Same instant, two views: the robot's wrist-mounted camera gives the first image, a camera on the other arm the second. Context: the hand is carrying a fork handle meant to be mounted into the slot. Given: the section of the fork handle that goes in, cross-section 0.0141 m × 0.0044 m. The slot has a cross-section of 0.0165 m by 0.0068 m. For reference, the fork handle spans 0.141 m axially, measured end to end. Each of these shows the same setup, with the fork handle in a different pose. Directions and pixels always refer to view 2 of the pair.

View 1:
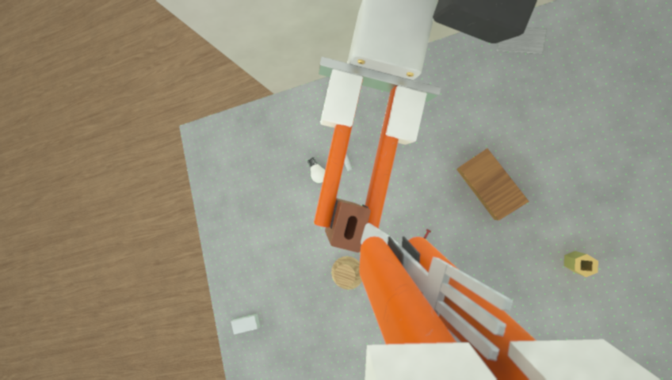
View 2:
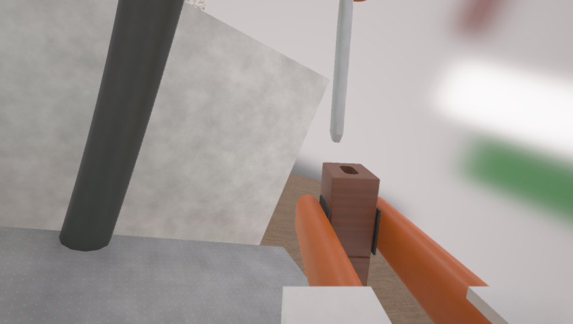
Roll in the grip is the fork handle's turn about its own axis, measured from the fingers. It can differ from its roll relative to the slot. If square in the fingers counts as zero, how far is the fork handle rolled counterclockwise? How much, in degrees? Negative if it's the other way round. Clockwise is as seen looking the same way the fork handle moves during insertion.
-14
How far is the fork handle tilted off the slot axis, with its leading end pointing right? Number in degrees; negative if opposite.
1
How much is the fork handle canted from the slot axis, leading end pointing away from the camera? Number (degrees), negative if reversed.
0
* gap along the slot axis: 13 mm

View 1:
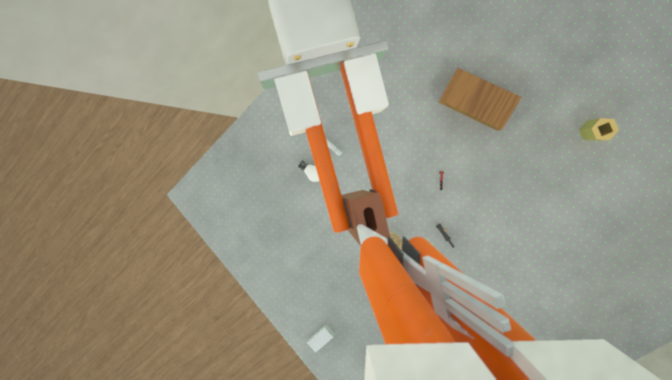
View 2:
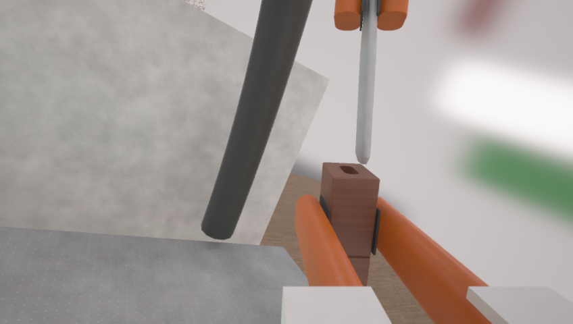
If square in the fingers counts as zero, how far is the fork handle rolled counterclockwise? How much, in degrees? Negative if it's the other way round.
15
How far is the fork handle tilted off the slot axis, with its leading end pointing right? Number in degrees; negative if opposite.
3
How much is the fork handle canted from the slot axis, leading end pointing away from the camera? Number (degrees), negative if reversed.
1
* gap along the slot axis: 2 mm

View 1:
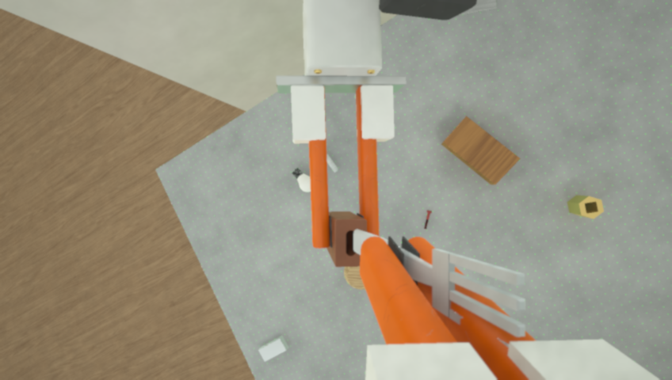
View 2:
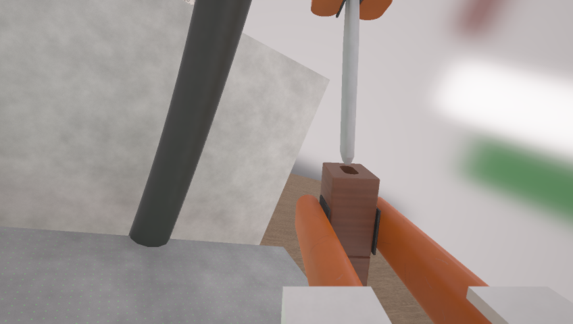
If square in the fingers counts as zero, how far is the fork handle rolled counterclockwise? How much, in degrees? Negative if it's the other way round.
0
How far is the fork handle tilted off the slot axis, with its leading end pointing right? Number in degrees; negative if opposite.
3
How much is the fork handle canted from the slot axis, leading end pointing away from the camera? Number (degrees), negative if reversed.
4
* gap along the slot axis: 4 mm

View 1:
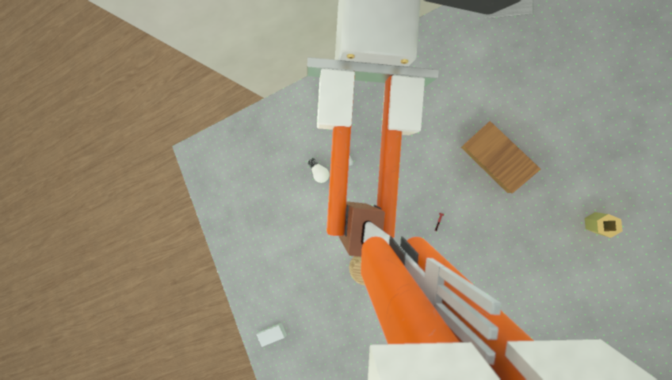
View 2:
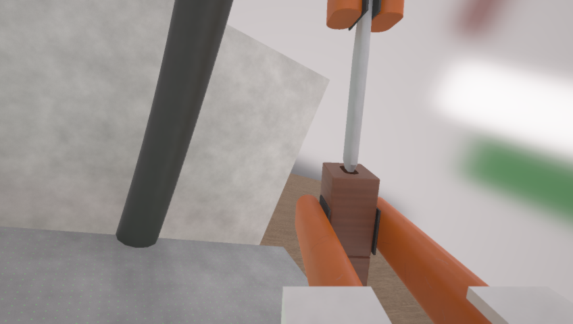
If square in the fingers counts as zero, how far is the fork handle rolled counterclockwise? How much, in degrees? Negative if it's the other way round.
-5
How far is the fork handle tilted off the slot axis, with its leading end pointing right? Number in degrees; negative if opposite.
0
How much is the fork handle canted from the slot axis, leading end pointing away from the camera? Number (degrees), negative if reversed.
0
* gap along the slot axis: 0 mm
